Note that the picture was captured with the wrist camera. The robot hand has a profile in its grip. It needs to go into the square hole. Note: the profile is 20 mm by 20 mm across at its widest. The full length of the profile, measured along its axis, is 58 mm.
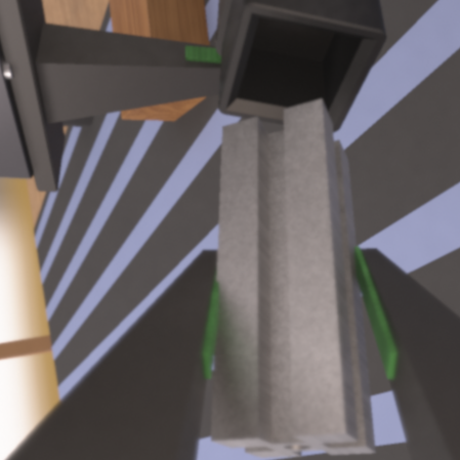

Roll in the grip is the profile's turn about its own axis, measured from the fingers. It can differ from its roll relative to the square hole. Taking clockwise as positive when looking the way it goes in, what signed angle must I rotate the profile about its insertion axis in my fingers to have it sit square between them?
21°
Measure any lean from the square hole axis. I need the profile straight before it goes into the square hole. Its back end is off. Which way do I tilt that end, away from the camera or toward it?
Toward the camera.
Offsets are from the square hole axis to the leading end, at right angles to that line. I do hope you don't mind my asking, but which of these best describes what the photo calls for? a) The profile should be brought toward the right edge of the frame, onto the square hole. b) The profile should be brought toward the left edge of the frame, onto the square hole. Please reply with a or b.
a
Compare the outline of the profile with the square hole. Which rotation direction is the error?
Counterclockwise
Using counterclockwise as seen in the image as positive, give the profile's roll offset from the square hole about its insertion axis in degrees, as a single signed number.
36
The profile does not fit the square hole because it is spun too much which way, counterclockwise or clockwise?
counterclockwise
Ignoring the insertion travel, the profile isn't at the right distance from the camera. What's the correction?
Bring it closer to the camera.
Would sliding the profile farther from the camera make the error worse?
Yes
